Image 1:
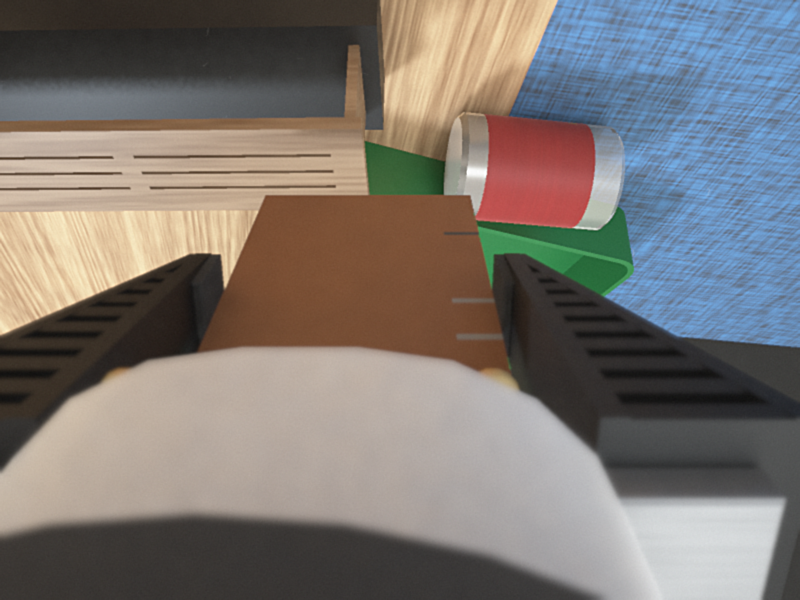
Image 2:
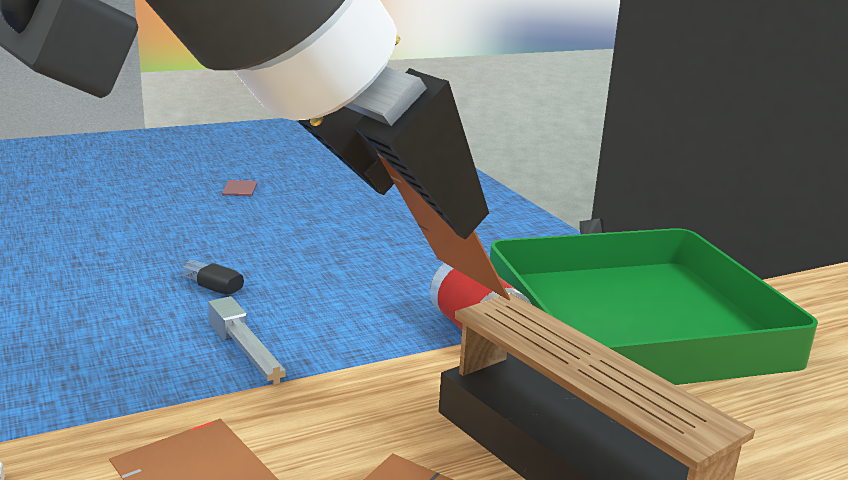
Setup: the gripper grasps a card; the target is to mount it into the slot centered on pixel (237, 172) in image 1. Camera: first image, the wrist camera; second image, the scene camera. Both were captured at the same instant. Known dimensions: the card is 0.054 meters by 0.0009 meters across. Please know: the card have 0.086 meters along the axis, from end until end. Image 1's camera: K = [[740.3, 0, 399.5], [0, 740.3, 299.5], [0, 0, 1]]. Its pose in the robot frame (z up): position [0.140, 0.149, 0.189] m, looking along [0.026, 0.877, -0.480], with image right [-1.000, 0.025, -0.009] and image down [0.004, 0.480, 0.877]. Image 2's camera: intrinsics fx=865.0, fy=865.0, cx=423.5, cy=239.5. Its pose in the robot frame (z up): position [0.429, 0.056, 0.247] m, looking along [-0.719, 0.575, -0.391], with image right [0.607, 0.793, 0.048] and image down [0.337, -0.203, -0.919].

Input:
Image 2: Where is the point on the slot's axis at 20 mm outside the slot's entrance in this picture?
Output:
(539,293)
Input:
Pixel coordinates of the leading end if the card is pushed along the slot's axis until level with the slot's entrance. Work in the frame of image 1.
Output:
(369,155)
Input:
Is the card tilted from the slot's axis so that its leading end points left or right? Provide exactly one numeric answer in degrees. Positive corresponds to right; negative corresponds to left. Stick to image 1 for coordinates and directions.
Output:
5
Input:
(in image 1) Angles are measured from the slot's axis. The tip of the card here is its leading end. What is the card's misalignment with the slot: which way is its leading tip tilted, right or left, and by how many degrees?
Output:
Right, 5 degrees
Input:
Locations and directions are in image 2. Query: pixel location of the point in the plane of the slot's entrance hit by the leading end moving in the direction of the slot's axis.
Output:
(470,304)
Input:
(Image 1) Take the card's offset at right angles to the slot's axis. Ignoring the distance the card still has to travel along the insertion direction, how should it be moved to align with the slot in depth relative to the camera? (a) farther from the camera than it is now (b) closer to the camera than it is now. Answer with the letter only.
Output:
a
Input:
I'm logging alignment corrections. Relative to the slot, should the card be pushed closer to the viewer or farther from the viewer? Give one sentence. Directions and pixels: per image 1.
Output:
It should be pushed farther from the viewer.
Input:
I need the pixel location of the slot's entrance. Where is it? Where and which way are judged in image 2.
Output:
(535,332)
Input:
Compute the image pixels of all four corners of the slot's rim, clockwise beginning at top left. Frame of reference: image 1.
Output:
(144,171), (329,170), (330,172), (146,174)
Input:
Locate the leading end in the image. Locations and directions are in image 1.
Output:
(368,196)
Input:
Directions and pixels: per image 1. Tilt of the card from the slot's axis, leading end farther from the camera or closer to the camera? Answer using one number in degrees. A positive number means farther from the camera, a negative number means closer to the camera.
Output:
32
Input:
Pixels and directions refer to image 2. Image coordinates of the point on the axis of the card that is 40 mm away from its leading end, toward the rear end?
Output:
(440,220)
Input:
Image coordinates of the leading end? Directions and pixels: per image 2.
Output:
(472,278)
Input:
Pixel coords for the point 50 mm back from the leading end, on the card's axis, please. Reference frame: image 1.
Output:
(358,286)
